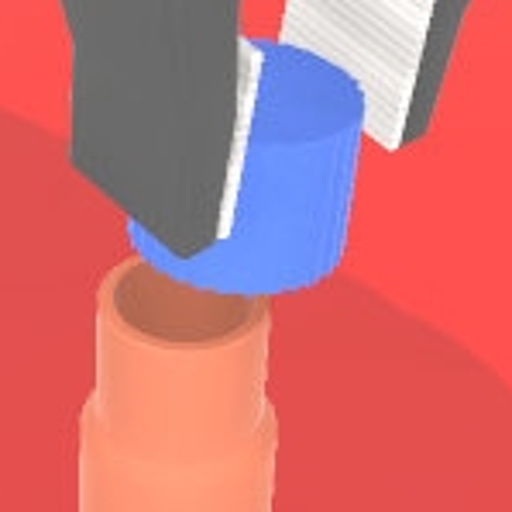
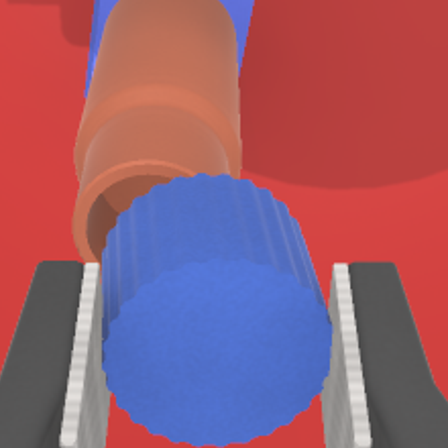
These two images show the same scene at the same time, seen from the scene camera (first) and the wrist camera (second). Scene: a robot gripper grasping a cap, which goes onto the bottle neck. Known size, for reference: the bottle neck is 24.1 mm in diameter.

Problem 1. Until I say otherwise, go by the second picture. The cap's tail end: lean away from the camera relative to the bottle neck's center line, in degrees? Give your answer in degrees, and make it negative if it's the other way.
-2
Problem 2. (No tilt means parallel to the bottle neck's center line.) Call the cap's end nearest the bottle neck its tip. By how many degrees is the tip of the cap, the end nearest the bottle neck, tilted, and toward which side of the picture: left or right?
5° to the left
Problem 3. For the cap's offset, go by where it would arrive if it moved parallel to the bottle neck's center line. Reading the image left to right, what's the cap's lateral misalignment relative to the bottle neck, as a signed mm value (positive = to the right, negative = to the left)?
+8 mm
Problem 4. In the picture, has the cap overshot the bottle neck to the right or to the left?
It has overshot to the right.
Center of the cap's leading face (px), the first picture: (236, 234)
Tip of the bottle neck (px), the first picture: (184, 297)
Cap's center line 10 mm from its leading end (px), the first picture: (243, 172)
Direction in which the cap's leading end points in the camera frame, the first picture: [-0.12, 0.85, 0.51]
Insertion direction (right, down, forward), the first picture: [-0.07, 0.81, 0.58]
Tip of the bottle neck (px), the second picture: (150, 232)
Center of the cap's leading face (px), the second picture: (204, 266)
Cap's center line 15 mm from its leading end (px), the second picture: (213, 323)
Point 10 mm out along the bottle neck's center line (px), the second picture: (147, 268)
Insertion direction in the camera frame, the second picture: [0.02, -0.60, 0.80]
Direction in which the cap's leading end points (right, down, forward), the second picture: [-0.08, -0.58, 0.81]
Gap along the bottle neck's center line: 8 mm
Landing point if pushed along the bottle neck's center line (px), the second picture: (204, 239)
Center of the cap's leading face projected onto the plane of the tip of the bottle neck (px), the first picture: (233, 278)
